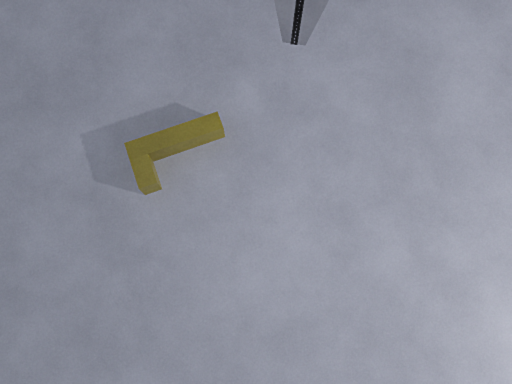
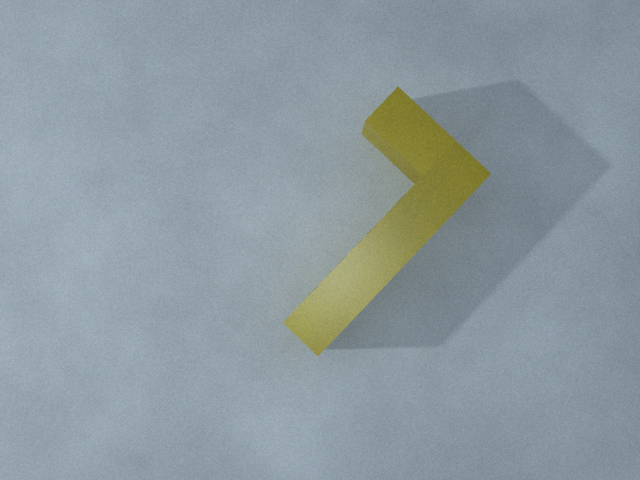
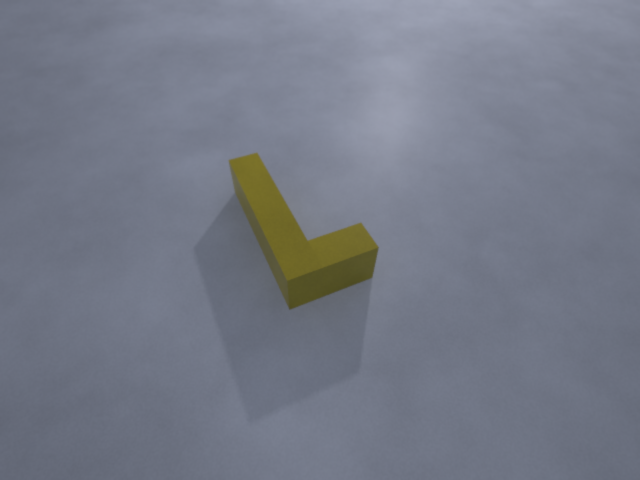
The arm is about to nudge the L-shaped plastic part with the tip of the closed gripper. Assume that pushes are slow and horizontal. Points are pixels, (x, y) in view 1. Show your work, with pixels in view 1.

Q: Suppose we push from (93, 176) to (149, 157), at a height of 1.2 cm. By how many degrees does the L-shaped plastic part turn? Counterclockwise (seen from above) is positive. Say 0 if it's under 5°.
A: Center of mass: (169, 148)
Looking along the push, its line passes 0.3 cm right of the center of mass.
That leaves almost no lever to turn it.
Answer: 0
